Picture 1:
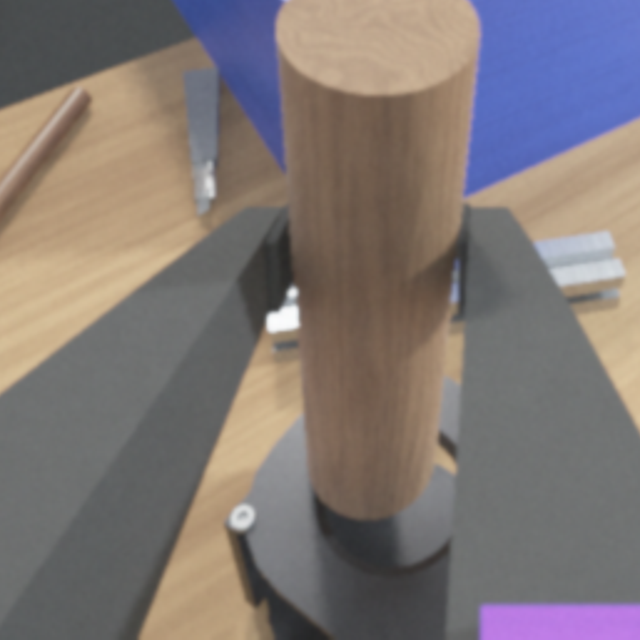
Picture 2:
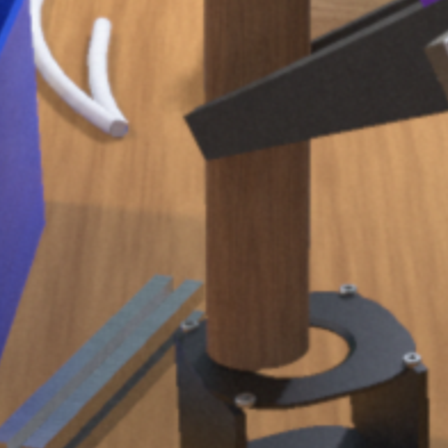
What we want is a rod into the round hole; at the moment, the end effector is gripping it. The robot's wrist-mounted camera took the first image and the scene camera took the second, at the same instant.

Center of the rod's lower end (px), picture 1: [371, 454]
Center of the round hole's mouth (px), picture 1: [394, 492]
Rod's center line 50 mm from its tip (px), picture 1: [374, 305]
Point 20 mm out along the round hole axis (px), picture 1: [393, 439]
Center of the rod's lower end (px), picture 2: [258, 345]
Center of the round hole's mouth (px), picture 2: [294, 346]
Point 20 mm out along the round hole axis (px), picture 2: [291, 273]
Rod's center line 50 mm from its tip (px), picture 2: [257, 156]
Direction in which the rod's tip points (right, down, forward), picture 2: [-0.03, 0.96, 0.27]
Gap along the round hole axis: 0.7 mm
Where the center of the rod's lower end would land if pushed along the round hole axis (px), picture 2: [258, 348]
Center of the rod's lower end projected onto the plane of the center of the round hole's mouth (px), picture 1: [371, 456]

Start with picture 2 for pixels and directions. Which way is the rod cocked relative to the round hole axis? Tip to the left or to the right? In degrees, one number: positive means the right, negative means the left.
-1.8

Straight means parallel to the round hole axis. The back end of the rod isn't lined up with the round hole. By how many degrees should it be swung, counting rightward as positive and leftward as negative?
-1.8°

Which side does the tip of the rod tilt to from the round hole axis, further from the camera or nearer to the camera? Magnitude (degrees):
Nearer, 1.5°

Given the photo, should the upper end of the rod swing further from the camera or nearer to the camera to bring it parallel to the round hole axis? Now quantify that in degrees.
Nearer, 1.5°

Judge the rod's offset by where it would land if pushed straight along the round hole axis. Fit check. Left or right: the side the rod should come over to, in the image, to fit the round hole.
Right

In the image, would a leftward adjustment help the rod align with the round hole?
No

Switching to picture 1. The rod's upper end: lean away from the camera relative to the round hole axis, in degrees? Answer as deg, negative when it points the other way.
-0.8

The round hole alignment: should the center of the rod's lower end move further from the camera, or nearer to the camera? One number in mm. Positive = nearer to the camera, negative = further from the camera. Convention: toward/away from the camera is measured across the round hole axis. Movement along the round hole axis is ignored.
7.7

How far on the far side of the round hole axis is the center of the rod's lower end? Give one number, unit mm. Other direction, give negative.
7.7
